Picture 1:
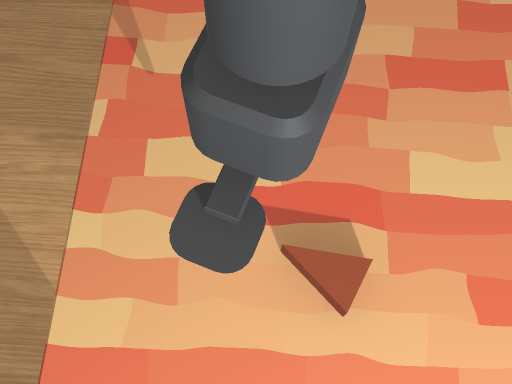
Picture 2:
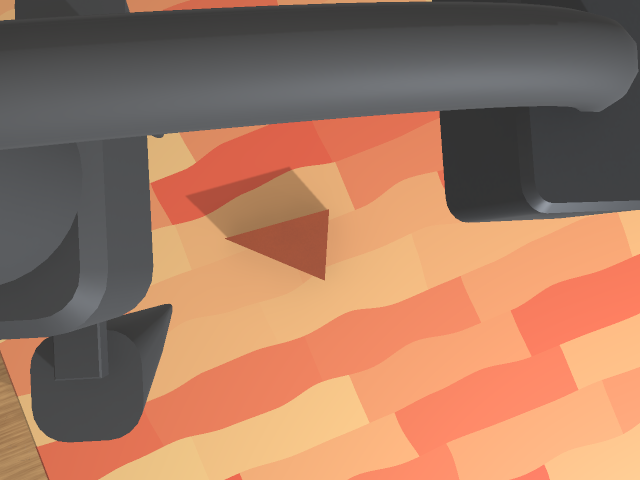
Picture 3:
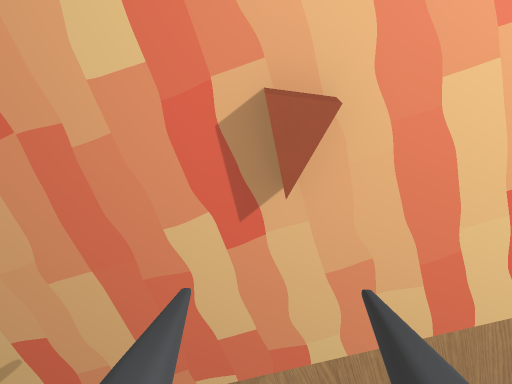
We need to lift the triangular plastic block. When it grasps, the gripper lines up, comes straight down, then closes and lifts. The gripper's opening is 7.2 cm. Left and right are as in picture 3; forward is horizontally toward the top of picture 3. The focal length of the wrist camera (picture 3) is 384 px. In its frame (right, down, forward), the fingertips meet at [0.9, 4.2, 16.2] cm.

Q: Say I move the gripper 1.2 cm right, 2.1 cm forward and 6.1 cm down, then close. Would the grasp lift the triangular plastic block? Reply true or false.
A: true

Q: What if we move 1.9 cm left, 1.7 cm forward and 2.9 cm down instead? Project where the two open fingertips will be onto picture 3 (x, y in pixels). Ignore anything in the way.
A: [157, 222] and [309, 223]

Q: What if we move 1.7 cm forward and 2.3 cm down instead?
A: [196, 228] and [353, 229]

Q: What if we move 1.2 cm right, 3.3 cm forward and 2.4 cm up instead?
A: [211, 255] and [428, 257]

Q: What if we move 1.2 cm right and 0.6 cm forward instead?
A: [219, 279] and [391, 280]
